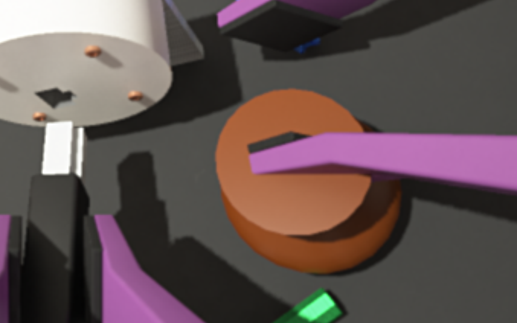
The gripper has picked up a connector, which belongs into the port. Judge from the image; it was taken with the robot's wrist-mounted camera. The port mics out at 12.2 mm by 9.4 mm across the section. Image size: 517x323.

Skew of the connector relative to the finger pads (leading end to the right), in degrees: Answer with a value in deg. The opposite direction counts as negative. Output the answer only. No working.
5
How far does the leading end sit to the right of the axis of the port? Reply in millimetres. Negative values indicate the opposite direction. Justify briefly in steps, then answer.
Leading end at [64, 133], port at [55, 98]
Gap along the axis ≈ 9.7 mm
Pushed straight in, it lands at [63, 100]
Its miss has a component of 8.3 px to the right
Scale that way ≈ 3.64 px/mm
Offset = 8.3 / 3.64 = 2.3 mm
Final answer: 2.3
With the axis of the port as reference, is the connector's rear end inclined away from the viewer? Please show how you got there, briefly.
Leading end at [64, 133]
30 mm back along its center line: [57, 245]
If it were straight, that would be at [67, 251]
The difference has a component of 4.4 px toward the viewer
At about 1.0 px/mm, that's 4.4 / 1.0 = 4.4 mm
Its rear end leans asin(4.4 / 30) = 8° that way, so its leading end points away from the viewer
Final answer: No
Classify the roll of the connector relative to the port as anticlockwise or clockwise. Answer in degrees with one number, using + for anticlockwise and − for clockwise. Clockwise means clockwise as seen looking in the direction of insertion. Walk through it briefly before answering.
Across its leading end, its midline runs from [48, 134] to [80, 132]
Matched to the port, that would run from [50, 136] to [79, 130]
So it's rolled about 12° clockwise
Final answer: -12
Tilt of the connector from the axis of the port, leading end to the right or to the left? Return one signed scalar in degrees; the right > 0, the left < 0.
5
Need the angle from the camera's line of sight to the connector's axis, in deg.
60
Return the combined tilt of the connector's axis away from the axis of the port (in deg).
10
